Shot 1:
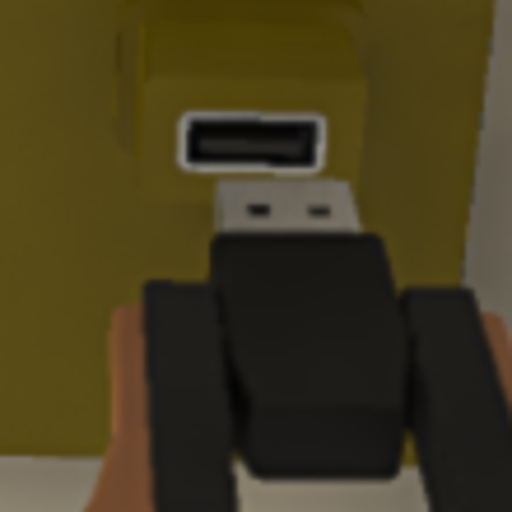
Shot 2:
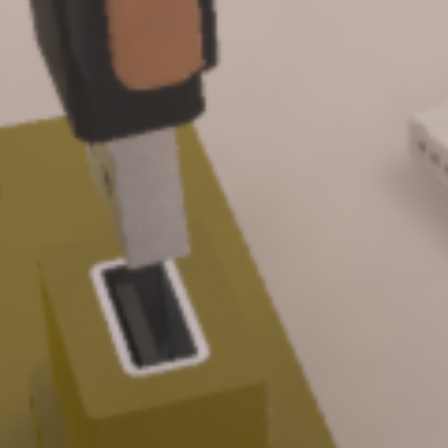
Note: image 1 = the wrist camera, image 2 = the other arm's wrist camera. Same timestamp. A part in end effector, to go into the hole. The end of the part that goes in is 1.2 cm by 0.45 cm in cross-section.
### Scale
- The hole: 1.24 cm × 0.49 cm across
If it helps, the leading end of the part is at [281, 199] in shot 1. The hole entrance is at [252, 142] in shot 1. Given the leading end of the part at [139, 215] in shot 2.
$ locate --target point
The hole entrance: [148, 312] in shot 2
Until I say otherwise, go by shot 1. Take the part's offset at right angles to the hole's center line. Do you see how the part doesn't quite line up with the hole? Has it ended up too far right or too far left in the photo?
It's ended up too far right.
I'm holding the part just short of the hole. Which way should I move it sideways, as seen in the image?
Left.
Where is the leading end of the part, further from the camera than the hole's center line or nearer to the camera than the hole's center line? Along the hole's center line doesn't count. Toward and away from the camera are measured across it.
Further
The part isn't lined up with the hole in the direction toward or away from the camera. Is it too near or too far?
Too far
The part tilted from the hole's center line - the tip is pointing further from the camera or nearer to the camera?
Nearer
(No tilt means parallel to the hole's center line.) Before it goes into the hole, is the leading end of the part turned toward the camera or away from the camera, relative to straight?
toward
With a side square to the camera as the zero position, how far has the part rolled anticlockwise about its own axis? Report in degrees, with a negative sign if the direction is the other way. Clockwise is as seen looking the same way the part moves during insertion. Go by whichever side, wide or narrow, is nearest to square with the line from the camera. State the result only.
-13
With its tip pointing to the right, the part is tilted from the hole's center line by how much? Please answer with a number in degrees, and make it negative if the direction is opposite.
0
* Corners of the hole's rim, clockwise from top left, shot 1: [188, 117], [319, 121], [315, 167], [185, 163]
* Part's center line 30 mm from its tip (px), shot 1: [317, 398]
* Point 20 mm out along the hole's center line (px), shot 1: [271, 248]
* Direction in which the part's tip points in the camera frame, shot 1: [-0.01, -0.43, 0.90]
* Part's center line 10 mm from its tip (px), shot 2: [123, 102]
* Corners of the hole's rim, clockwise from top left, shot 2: [99, 270], [161, 257], [200, 356], [134, 370]
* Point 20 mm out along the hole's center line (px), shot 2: [128, 94]
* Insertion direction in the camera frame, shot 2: [-0.05, 0.81, 0.58]
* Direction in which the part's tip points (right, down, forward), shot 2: [-0.01, 0.80, 0.60]
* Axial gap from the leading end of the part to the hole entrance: 10.6 mm
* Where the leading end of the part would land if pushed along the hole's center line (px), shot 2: [150, 327]
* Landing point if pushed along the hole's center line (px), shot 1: [270, 146]
